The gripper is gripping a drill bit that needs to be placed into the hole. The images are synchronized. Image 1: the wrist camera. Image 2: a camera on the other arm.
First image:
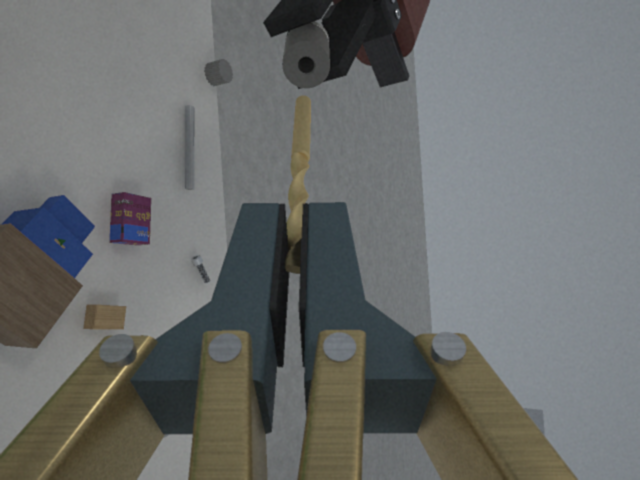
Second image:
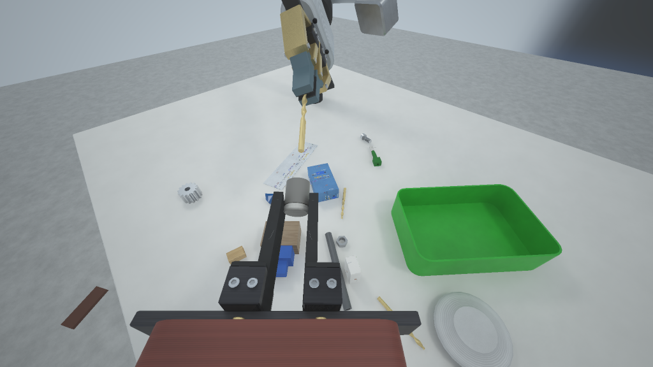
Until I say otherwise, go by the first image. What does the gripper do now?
It's lined up and straight, so slide it straight in.
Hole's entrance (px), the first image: (306, 65)
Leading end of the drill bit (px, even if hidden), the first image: (303, 101)
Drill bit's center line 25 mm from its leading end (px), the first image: (301, 143)
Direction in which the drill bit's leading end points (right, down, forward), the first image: [0.00, -0.69, 0.73]
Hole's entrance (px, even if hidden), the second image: (298, 183)
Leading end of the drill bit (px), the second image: (301, 151)
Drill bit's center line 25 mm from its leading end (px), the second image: (302, 127)
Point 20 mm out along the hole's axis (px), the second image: (299, 160)
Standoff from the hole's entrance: 29.4 mm
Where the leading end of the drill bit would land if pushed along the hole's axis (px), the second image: (298, 183)
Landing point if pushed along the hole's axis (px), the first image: (305, 65)
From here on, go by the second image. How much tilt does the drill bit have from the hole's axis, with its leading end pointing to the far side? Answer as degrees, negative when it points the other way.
0.0
